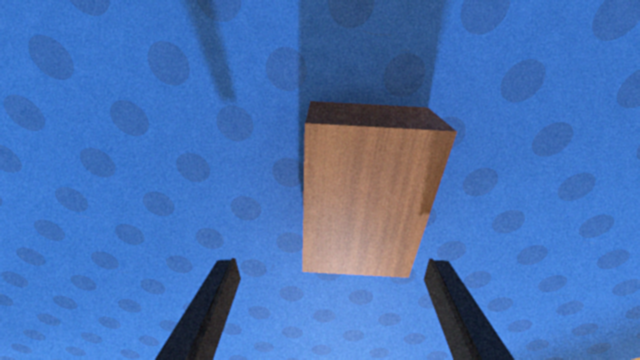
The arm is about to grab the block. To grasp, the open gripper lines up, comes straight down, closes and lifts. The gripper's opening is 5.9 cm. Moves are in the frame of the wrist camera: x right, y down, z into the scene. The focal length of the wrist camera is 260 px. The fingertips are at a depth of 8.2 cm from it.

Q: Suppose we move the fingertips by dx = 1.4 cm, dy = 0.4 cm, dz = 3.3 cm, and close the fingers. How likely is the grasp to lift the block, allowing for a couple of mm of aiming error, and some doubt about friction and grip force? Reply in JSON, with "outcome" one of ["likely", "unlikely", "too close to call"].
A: {"outcome": "too close to call"}

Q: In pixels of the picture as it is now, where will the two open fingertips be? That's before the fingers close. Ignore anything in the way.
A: [293, 251] and [427, 251]

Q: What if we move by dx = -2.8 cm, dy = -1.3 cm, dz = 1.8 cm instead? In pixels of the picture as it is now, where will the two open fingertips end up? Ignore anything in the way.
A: [181, 219] and [332, 218]

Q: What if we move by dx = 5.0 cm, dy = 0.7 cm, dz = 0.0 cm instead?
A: [394, 289] and [586, 290]

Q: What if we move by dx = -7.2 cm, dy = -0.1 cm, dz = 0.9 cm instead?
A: [45, 257] and [208, 257]

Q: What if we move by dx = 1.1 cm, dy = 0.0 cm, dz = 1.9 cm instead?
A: [280, 251] and [433, 252]
